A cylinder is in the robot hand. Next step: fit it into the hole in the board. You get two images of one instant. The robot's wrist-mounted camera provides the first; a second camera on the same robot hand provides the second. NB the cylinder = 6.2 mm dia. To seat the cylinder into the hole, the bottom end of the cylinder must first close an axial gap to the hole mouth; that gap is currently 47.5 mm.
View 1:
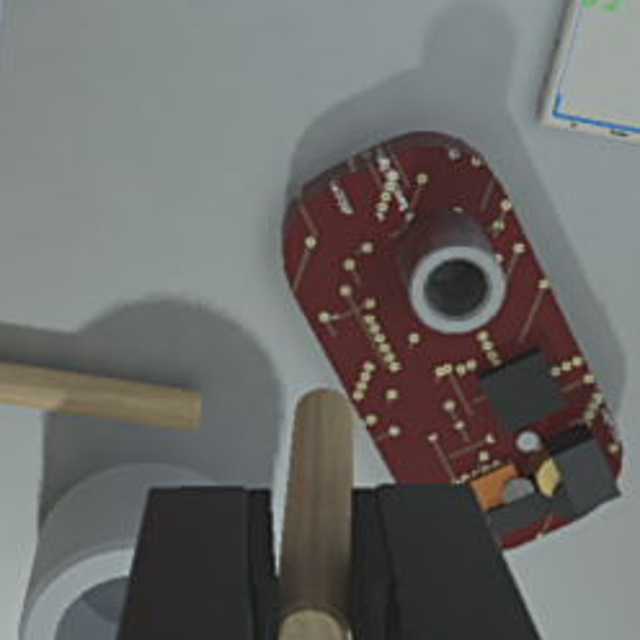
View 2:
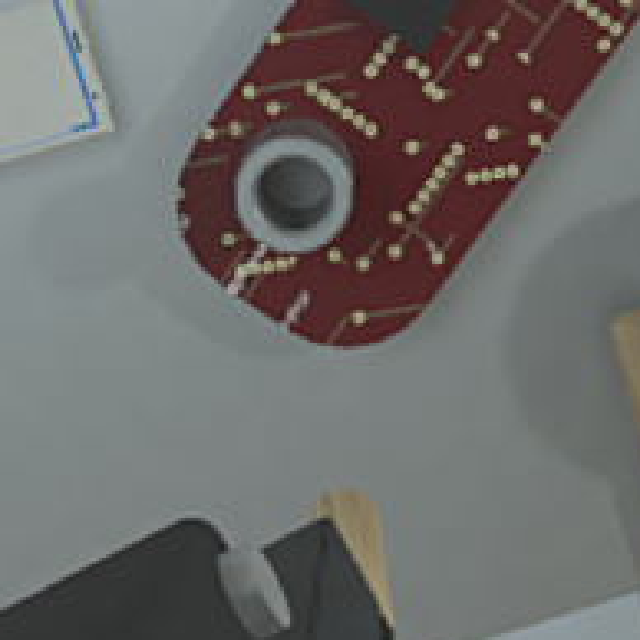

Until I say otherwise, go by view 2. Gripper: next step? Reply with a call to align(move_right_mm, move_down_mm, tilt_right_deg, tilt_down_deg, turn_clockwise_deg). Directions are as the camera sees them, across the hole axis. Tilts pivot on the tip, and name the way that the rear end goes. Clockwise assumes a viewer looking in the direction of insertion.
align(-5.7, -20.5, -2, -4, 0)
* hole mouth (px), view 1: (457,289)
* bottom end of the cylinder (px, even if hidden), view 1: (324,413)
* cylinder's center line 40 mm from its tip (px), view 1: (311,627)
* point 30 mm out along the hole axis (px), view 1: (494,380)
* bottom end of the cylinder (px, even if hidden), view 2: (343,517)
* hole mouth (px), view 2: (292,195)
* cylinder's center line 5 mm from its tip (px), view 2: (345,541)
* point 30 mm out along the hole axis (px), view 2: (282,250)
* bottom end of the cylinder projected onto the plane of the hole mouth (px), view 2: (346,375)
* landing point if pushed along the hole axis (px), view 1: (302,260)
